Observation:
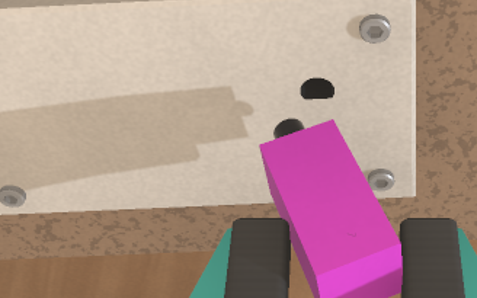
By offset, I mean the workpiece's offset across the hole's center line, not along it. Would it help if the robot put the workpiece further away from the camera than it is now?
No
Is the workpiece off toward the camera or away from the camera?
away from the camera
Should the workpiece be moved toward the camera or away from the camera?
toward the camera
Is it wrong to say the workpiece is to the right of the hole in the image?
Yes
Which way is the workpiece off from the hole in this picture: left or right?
left
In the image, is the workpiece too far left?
Yes
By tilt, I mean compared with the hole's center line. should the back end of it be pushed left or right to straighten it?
left
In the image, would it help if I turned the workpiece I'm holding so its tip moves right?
Yes
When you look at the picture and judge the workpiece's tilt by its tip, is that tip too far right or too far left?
The tip is too far left.
